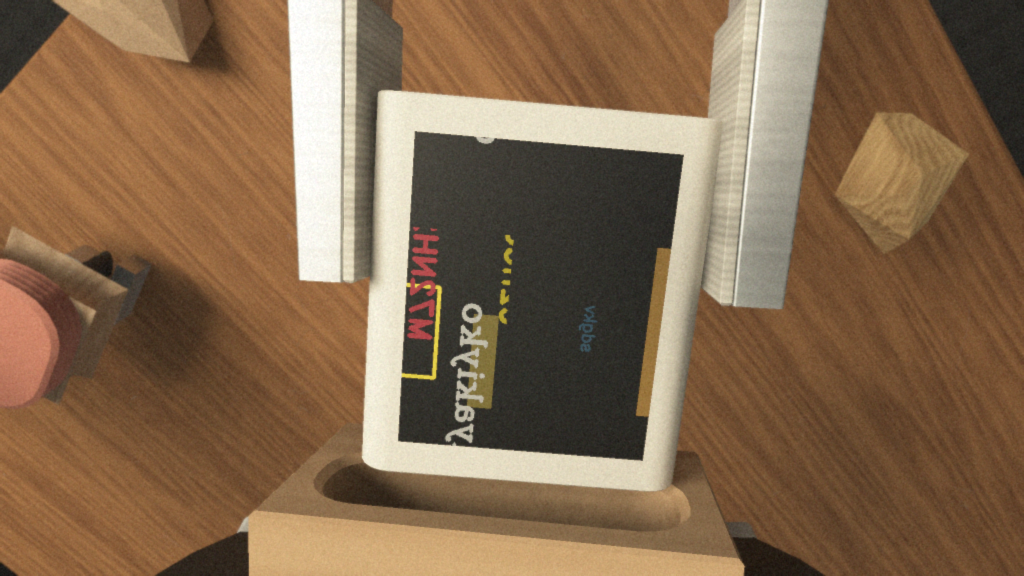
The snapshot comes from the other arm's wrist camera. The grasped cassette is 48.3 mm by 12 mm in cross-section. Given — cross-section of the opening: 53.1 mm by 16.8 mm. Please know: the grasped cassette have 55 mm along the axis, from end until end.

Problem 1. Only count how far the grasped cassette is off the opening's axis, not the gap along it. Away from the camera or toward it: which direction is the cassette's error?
Away from the camera.
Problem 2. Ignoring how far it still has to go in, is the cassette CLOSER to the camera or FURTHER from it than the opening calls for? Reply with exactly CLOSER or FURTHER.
FURTHER
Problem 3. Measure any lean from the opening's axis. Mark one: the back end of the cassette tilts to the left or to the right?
right
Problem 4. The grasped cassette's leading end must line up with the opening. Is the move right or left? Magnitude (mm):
2.6 mm left
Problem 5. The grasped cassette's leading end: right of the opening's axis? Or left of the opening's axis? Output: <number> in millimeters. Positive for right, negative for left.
2.6
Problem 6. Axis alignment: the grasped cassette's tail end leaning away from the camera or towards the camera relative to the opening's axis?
Towards
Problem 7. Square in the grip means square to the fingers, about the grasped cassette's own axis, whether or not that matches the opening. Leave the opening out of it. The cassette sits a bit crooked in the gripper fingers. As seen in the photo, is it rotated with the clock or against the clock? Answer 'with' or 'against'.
against
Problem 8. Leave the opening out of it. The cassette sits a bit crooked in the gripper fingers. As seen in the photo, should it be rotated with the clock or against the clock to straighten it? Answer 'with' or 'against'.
with
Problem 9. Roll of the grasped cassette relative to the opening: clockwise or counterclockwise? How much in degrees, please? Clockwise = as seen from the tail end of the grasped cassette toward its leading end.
7° counterclockwise
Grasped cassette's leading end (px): [517, 463]
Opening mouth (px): [499, 486]
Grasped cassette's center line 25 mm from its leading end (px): [531, 310]
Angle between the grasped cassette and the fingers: 4°
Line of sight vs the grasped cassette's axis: 64°
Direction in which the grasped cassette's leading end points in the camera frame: [-0.08, 0.98, 0.20]
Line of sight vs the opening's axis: 65°
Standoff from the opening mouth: 1.3 mm
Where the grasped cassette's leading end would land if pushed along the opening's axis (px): [517, 471]
